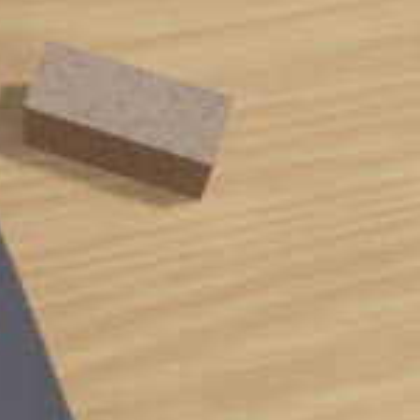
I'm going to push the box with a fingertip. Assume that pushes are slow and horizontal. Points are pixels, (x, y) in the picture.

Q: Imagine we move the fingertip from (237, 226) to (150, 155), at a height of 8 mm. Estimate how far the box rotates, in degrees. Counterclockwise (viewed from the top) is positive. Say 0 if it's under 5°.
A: 0
